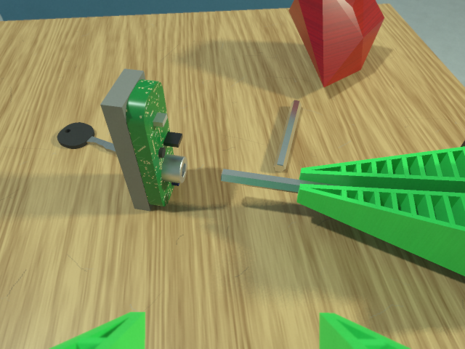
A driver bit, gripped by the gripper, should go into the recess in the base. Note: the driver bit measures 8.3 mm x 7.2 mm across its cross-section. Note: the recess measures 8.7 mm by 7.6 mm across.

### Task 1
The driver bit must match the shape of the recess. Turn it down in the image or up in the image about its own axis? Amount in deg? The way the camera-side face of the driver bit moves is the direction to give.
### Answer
Can't tell exactly from this view: somewhere between 26 degrees up and 7 degrees down. A closer look or another angle would help.
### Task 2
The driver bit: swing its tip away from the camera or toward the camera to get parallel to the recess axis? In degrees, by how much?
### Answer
0 degrees
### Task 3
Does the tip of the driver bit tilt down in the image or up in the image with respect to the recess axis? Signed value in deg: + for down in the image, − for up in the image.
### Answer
0
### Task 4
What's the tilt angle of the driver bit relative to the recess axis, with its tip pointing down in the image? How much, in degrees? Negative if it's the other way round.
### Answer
0
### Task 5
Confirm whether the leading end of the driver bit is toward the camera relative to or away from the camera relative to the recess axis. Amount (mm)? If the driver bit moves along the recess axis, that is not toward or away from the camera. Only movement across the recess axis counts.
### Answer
Unclear from this view: probably between 4.0 mm toward and 7.0 mm away. I'd look again from closer, or from another side.
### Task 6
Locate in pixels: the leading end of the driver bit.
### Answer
(221, 175)
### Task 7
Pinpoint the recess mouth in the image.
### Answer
(183, 170)
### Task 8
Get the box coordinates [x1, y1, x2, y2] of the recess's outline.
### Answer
[181, 163, 185, 176]
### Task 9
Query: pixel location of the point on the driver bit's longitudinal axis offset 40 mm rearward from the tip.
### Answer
(291, 185)
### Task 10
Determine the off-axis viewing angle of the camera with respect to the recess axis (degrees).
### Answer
76 degrees
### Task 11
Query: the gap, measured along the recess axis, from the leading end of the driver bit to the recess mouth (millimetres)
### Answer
22.6 mm
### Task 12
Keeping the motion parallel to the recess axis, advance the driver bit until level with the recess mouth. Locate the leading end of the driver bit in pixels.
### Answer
(183, 169)
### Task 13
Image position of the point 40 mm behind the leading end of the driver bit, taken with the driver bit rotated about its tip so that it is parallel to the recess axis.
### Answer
(291, 185)
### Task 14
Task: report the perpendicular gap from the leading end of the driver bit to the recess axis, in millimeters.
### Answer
0.1 mm
